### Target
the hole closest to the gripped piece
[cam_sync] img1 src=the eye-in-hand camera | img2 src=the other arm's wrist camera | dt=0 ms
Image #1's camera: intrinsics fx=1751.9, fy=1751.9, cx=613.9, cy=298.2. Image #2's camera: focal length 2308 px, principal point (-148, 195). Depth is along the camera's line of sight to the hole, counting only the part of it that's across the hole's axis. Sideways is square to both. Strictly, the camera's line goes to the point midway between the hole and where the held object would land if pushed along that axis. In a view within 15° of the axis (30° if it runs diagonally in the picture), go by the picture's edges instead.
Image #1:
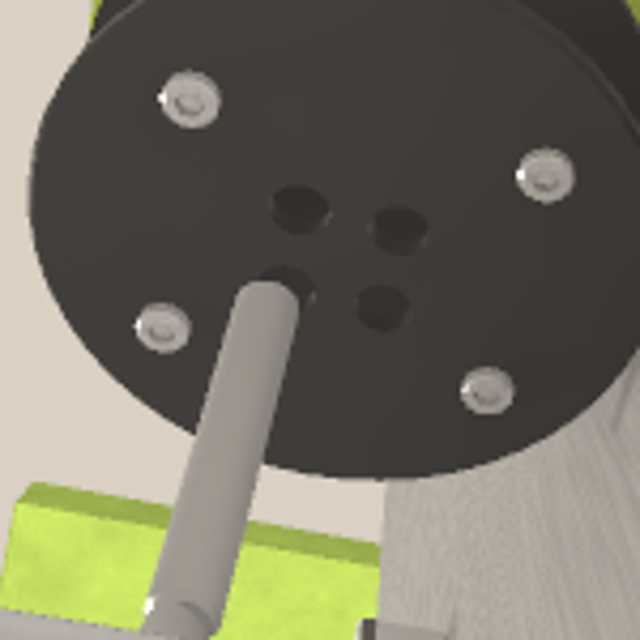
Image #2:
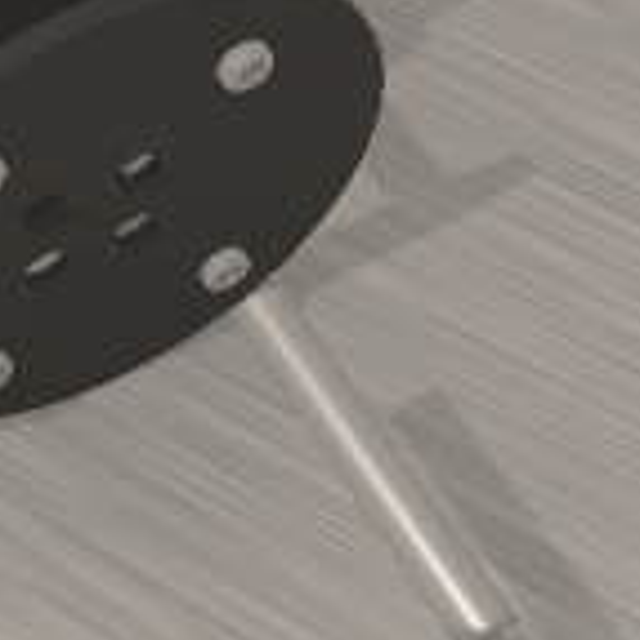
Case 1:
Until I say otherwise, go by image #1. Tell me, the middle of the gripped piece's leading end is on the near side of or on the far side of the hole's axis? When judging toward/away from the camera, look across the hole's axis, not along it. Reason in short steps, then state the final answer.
Image #1: leading end at (268, 302), hole at (299, 210)
Image #2: leading end at (257, 303), hole at (140, 175)
Let g be the gap along the axis, d the offset away from image #1's camera, and s the offset to the right in image #1
s ≈ -0.4 mm
In image #1 it looks 6.9 mm out along the axis: 0.58 g + 0.82 d = 6.9
In image #2 it looks 12.7 mm out along the axis: 0.86 g - 0.22 d + 0.46 s = 12.7
Solving: g = 14.5 mm, d = -1.8 mm
So: Near side
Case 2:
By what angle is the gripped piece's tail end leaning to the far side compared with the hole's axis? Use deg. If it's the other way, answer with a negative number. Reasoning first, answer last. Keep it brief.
If it were straight, the gripped piece would be seen about 38° from end-on
It's seen about 38° from end-on
Its tail end leans 38 - 38 = 0°
So: 0
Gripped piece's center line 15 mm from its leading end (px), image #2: (367, 460)
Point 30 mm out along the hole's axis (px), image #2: (347, 478)
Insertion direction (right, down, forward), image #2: [-0.41, -0.72, 0.56]
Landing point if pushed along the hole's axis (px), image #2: (161, 164)
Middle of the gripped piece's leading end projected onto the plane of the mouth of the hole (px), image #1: (299, 190)
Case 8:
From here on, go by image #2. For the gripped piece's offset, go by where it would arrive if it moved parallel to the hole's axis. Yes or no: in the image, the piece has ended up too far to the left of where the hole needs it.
No
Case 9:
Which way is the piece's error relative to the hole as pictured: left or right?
Right
